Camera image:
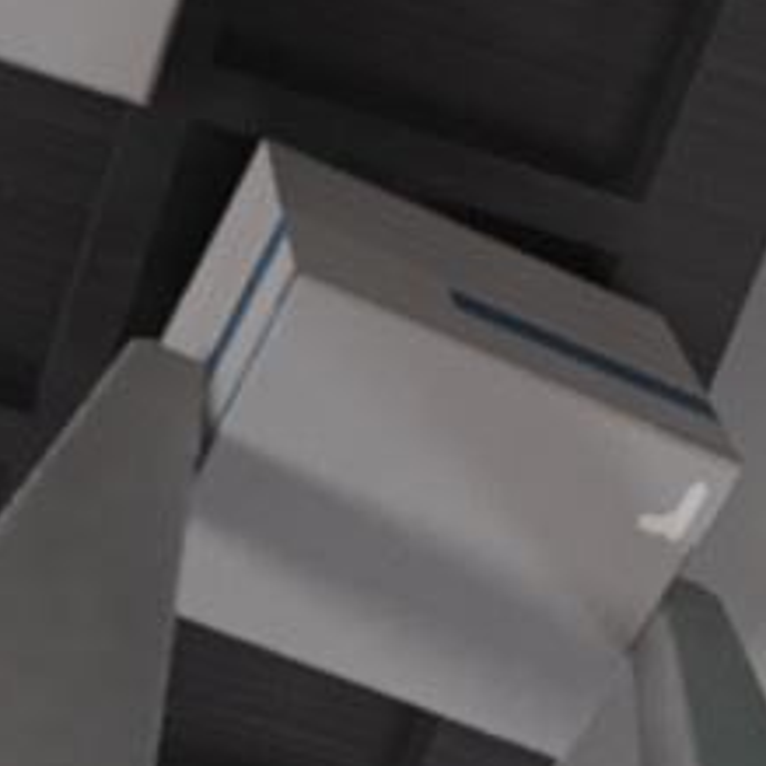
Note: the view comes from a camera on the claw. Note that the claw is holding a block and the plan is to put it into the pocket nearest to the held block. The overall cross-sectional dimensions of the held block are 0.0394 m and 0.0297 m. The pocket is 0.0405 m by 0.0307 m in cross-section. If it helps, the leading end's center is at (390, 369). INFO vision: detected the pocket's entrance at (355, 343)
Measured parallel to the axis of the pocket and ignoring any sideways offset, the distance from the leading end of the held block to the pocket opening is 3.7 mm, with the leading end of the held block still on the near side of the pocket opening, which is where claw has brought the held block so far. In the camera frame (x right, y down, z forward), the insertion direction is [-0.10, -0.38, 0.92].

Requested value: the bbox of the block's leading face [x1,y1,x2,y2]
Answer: [126, 143, 651, 574]

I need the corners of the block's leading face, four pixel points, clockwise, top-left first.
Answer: (266, 143), (651, 316), (503, 574), (126, 423)

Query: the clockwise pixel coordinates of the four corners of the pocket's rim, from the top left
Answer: (191, 116), (623, 255), (505, 553), (88, 432)

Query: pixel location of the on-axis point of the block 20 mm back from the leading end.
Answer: (419, 466)

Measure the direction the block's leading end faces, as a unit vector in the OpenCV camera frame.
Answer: [-0.14, -0.44, 0.89]

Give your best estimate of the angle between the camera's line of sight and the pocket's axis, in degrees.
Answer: 20

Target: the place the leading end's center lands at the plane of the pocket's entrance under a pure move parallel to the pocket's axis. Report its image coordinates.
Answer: (387, 355)

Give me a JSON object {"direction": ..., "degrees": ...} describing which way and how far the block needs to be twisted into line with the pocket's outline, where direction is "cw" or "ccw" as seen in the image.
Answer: {"direction": "ccw", "degrees": 7}

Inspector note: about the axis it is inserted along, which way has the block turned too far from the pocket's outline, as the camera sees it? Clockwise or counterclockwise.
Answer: clockwise

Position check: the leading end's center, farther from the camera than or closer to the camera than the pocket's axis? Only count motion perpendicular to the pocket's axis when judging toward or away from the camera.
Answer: Farther

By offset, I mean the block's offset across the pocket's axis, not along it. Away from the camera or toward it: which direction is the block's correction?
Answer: Toward the camera.

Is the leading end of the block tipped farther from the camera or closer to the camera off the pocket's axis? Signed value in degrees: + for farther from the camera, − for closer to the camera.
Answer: -4

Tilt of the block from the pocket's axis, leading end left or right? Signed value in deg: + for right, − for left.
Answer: -1

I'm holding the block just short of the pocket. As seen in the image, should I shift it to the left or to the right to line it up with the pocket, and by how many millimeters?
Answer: To the left, 3 mm

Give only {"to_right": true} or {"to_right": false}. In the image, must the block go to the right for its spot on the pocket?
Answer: {"to_right": false}
